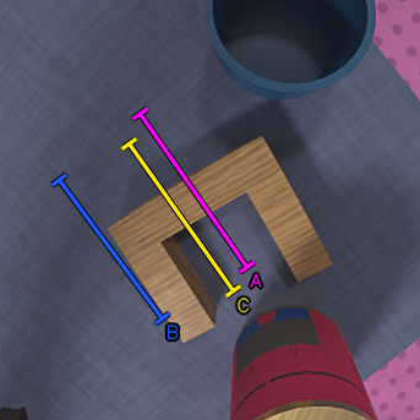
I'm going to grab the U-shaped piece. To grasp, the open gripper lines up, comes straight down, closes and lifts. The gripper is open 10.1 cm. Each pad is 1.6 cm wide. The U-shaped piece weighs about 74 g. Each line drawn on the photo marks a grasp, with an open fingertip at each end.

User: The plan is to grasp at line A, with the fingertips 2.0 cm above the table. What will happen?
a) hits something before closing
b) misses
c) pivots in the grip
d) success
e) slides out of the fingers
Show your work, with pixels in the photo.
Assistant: Open fingertips: (140, 113) and (247, 267)
Way in: clear.
The fingers overlap it by 0.8 cm from their tips.
Width at the pads: 2.0 cm
Once gripped, the pads press on it head-on.
Weight: about 74 g
Center of mass: (214, 228), 2.1 cm horizontally from the middle of where it's gripped
The pads can hold that.
Answer: d
